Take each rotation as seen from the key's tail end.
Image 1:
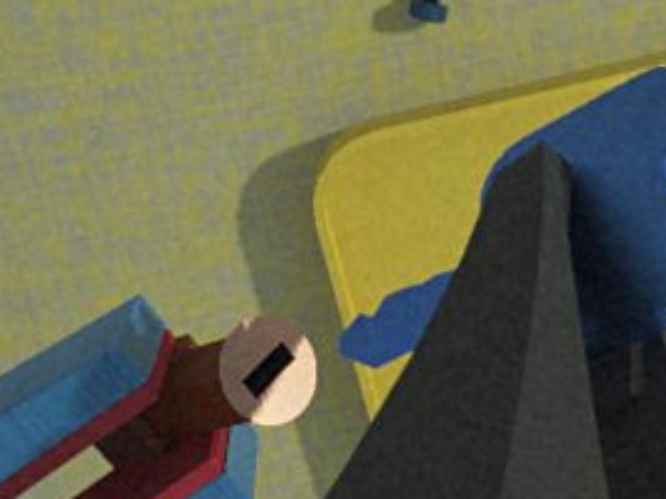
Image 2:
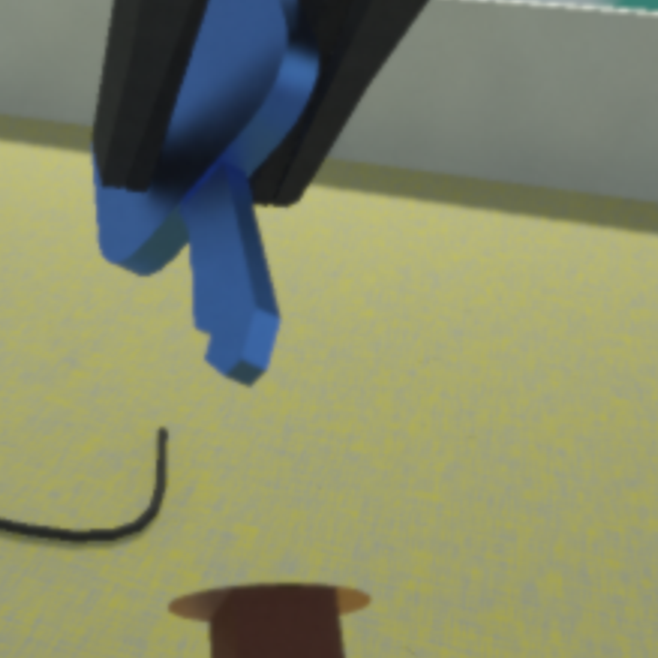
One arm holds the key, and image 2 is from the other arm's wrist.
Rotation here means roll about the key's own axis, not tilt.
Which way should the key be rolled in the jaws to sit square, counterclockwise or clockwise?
clockwise
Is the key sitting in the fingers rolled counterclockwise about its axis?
yes
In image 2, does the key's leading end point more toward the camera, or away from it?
toward
